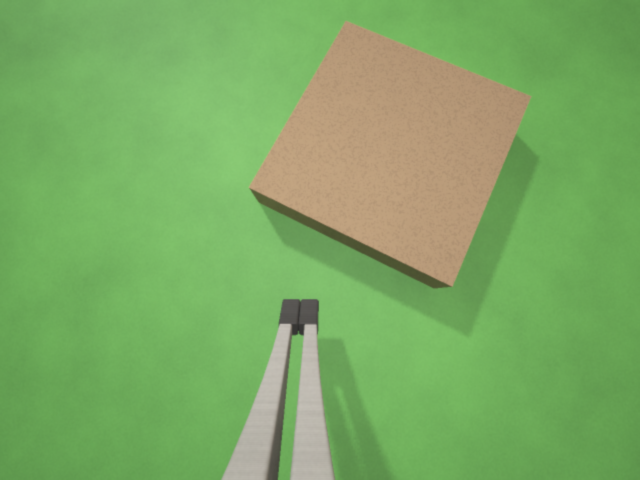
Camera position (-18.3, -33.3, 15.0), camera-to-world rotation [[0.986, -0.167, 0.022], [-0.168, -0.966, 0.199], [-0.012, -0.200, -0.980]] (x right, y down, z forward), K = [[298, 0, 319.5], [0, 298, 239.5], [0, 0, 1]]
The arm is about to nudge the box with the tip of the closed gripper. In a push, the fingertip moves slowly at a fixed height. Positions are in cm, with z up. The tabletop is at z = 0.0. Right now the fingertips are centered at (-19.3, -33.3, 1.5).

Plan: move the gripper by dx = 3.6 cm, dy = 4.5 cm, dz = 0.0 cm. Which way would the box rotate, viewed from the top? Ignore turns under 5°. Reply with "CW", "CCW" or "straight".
straight

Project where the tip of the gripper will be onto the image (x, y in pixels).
(361, 196)

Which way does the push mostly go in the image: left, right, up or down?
up

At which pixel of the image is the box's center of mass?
(388, 151)

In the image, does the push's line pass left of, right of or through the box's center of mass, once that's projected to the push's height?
Through it

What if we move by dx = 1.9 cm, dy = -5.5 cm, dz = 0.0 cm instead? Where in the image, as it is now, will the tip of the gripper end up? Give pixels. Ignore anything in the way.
(367, 432)

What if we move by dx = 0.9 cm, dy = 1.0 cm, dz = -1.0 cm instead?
(318, 280)

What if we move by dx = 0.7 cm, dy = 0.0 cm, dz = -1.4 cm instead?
(316, 301)

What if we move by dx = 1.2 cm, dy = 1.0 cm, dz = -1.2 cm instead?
(322, 279)

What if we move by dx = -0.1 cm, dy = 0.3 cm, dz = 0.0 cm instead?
(298, 298)
